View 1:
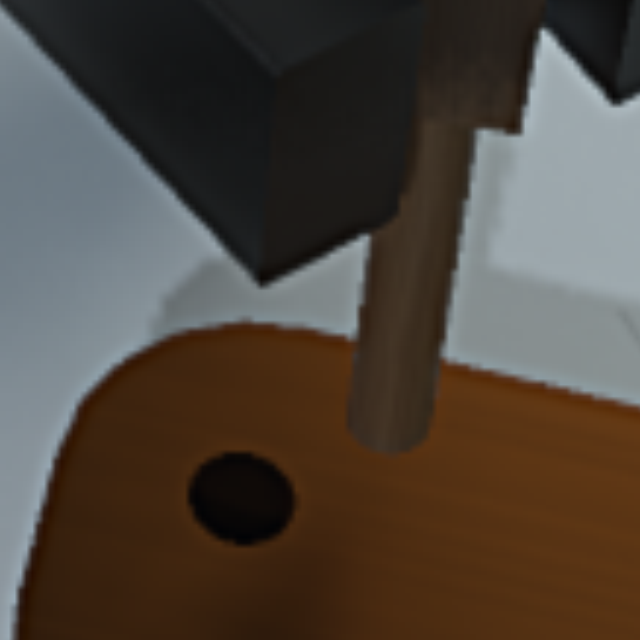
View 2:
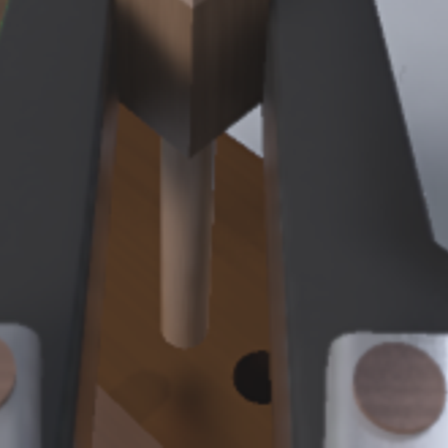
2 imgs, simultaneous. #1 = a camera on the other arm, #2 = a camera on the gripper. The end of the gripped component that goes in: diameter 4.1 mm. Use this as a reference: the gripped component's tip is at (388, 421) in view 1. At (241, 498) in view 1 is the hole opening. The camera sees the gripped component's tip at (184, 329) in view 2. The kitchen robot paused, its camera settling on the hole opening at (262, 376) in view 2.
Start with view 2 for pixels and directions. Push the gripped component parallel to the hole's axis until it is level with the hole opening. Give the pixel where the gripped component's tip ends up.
(186, 360)

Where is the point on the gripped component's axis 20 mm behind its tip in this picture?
(188, 176)

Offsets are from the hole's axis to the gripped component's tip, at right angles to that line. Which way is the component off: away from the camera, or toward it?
away

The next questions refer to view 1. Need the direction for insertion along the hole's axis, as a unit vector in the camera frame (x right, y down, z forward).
[-0.05, 0.57, 0.82]

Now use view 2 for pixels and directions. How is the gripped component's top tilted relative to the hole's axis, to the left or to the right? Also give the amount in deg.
3 degrees right

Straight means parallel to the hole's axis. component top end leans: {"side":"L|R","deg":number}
{"side":"R","deg":3}

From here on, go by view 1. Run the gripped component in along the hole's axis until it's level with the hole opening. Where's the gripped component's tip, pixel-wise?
(374, 467)

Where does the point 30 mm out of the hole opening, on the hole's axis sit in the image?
(329, 131)

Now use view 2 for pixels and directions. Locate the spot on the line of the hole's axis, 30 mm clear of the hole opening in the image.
(259, 126)

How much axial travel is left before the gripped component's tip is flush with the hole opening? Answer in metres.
0.0042 m

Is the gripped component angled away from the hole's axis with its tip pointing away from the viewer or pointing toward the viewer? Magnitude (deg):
3 degrees away

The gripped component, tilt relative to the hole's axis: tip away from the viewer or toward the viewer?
Away

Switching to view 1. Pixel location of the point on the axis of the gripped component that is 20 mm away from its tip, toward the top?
(424, 170)

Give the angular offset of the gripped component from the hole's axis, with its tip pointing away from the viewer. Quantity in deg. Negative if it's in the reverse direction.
0
